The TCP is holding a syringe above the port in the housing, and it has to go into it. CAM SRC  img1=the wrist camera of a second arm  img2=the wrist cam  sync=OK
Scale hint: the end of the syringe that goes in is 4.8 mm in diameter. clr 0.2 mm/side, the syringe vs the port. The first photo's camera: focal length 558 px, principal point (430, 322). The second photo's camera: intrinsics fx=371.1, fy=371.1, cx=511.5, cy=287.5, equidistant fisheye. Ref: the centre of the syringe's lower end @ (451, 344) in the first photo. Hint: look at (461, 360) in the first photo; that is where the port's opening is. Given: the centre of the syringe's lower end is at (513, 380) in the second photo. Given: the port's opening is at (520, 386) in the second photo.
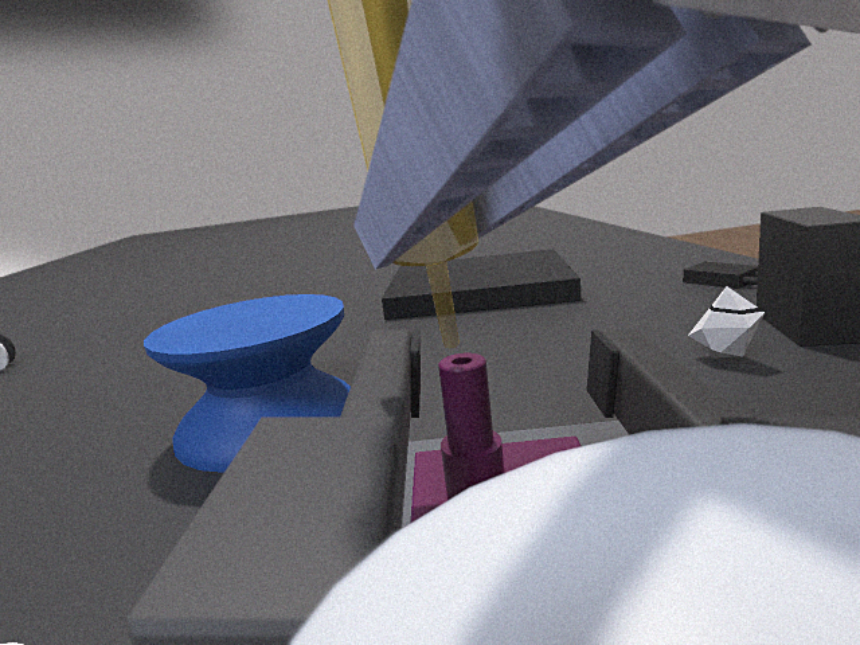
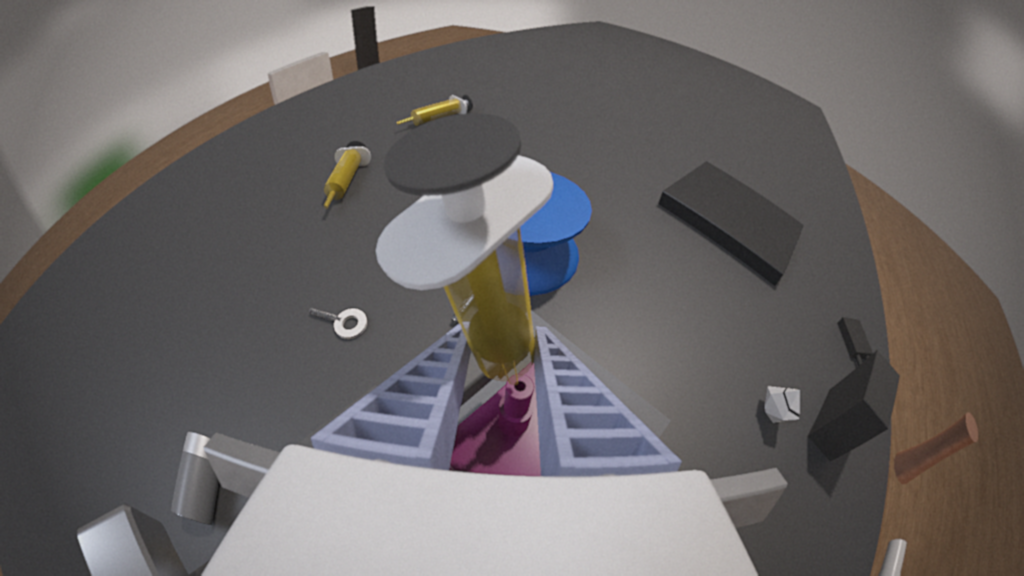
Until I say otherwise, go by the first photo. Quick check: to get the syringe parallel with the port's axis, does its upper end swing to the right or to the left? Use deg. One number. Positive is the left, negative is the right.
-4
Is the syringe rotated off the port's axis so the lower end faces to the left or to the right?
Right
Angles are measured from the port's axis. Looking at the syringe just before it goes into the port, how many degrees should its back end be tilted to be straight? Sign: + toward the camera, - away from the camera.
-9°
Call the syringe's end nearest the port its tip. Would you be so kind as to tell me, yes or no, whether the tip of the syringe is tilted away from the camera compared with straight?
Yes
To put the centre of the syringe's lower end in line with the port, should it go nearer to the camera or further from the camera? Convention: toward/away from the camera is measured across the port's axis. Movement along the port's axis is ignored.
Further
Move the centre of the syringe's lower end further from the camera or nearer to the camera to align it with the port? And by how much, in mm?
2 mm further
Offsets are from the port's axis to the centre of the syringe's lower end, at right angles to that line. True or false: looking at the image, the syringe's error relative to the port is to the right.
False
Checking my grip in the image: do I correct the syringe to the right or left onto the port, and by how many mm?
Right, 2 mm
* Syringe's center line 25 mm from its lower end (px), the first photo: (432, 245)
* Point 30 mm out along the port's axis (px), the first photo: (448, 239)
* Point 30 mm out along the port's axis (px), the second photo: (526, 348)
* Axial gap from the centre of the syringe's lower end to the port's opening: 5 mm
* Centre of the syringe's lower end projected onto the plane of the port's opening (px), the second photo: (512, 386)
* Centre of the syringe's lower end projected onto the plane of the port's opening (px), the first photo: (454, 365)
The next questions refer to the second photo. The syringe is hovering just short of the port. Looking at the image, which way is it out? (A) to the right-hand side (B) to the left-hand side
B
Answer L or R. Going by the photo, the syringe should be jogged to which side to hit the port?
R
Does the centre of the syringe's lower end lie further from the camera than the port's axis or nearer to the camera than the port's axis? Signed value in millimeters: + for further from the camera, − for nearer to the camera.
-1
